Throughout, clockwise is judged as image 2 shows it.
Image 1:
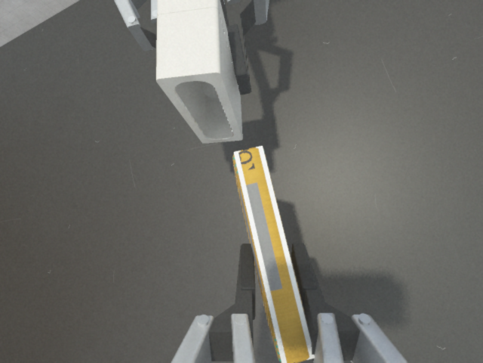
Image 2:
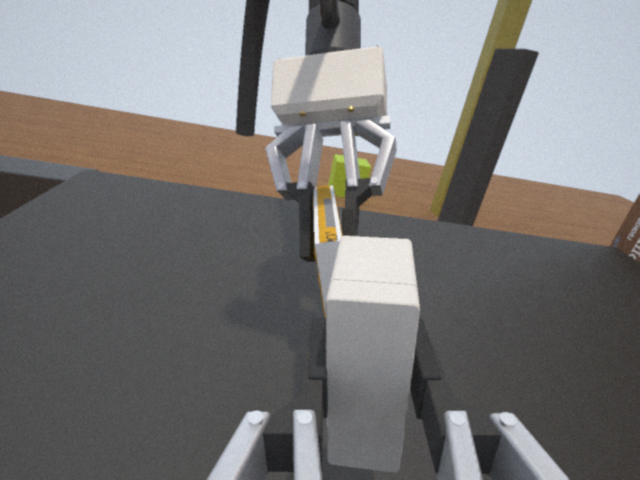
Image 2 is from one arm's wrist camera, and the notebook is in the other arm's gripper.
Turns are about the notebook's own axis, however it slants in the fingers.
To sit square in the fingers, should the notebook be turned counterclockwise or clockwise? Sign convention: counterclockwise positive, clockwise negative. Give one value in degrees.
0
